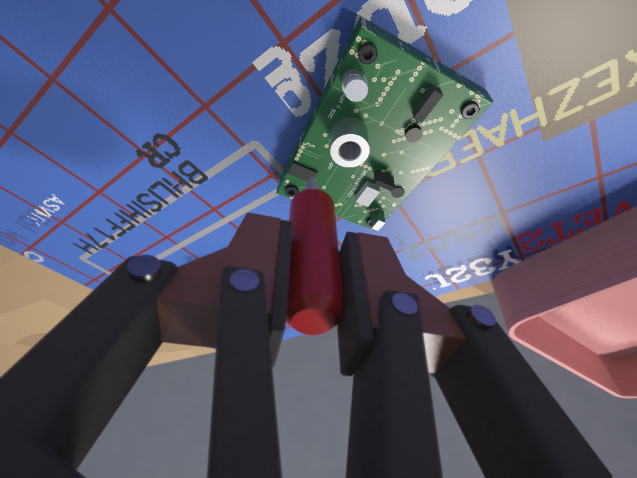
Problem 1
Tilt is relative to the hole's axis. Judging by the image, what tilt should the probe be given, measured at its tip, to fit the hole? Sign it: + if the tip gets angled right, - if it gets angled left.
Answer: 4°

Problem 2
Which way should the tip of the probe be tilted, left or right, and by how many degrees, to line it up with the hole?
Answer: Right, 4 degrees

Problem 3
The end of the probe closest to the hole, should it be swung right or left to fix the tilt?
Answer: It should be swung right.

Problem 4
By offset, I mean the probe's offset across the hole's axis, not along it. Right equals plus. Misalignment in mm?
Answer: -12.0 mm

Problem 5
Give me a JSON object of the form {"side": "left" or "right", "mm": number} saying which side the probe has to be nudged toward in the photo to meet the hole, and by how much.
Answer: {"side": "right", "mm": 12.0}

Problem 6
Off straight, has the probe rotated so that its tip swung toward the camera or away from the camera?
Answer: Away from the camera

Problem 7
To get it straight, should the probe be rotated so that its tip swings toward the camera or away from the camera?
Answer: Toward the camera

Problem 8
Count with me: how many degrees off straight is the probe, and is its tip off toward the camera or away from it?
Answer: 8 degrees, away from the camera.

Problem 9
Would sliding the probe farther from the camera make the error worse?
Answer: No

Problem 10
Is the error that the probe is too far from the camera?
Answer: No

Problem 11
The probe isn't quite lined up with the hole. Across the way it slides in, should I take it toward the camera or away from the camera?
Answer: away
